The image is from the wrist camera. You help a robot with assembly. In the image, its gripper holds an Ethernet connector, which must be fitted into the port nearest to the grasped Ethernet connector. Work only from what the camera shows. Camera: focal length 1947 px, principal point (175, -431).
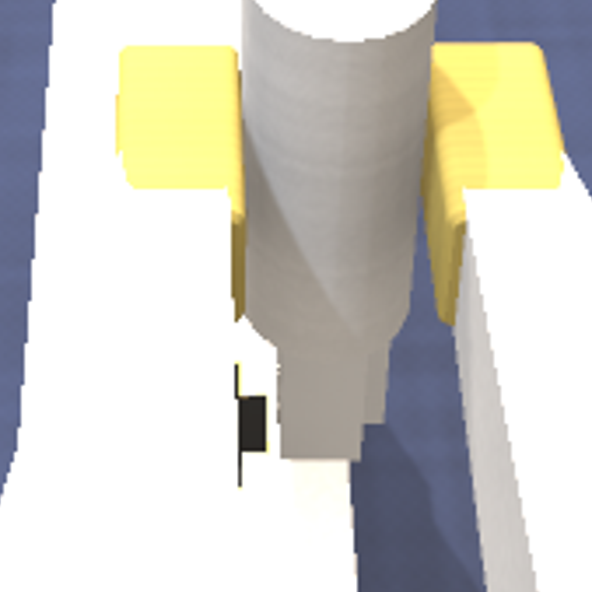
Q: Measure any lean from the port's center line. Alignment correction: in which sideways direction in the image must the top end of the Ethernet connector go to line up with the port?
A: Left

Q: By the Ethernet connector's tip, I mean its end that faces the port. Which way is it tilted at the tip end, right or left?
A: left

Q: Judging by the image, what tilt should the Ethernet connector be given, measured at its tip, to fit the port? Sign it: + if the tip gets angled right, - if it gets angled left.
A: 2°

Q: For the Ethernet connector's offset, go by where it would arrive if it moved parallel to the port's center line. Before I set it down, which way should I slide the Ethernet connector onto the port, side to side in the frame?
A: Left

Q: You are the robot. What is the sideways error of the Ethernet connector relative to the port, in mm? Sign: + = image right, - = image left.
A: +10 mm

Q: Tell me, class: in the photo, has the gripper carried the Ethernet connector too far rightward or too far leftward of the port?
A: It has carried it too far rightward.
